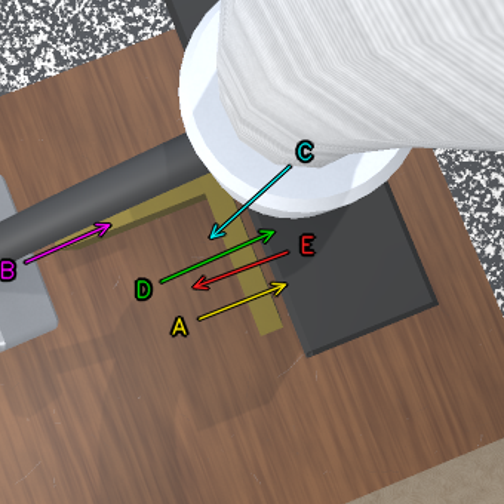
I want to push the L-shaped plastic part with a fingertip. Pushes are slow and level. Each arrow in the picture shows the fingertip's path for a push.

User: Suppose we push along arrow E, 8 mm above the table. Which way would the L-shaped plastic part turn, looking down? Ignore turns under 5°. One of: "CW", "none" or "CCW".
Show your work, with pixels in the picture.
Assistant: The push goes from (287, 252) to (194, 287).
In the picture, it goes mostly left.
The center of mass is at (190, 231).
The push's line passes below the center of mass.
Pushing left, below the center of mass, turns it clockwise.
Answer: CW
